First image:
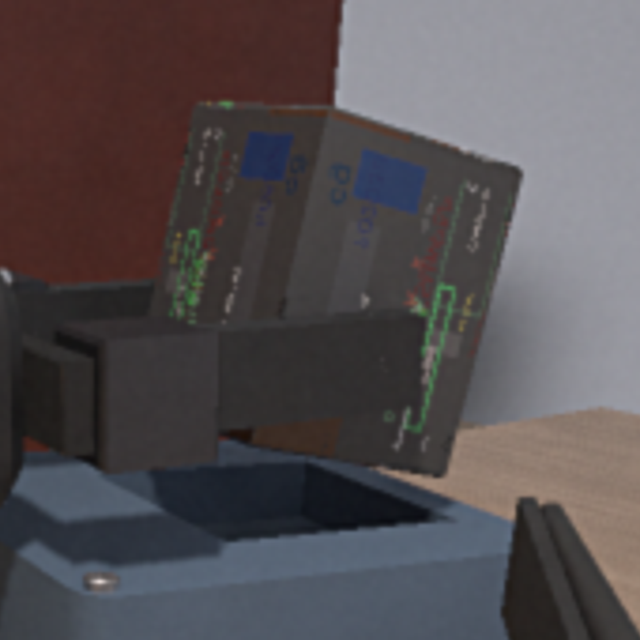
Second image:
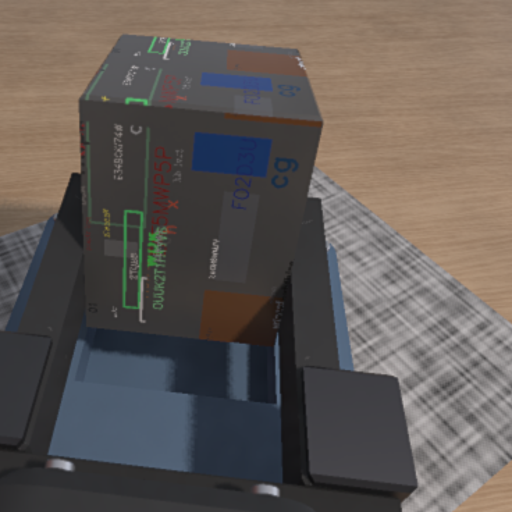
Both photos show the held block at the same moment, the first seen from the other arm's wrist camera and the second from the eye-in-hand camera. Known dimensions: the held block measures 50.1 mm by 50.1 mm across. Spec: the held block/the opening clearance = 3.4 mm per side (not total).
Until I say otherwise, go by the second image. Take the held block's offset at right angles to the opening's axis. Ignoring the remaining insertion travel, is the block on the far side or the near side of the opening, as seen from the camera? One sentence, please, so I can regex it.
It is on the far side.
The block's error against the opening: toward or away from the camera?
Away
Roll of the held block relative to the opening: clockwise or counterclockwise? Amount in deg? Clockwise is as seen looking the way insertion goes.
0 deg
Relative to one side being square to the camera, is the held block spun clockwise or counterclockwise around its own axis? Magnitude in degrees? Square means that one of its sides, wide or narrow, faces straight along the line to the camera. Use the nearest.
1 deg clockwise
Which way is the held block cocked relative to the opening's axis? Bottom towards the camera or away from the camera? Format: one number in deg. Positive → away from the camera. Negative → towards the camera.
-11
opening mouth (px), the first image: (270, 496)
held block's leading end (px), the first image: (283, 439)
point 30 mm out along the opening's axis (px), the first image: (282, 359)
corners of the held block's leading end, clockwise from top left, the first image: (134, 402), (309, 432), (439, 478), (250, 447)
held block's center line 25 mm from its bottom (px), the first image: (310, 324)
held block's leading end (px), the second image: (186, 279)
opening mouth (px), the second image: (183, 310)
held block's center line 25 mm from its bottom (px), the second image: (192, 209)
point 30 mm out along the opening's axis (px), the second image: (190, 245)
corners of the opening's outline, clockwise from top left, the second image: (111, 237), (271, 254), (276, 404), (74, 380)
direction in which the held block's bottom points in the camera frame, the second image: [-0.06, 0.84, 0.54]
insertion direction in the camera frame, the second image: [-0.05, 0.73, 0.68]
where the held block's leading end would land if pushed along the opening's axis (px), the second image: (184, 305)
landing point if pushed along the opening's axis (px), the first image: (278, 495)
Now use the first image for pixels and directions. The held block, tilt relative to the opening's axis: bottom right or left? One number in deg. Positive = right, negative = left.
-9
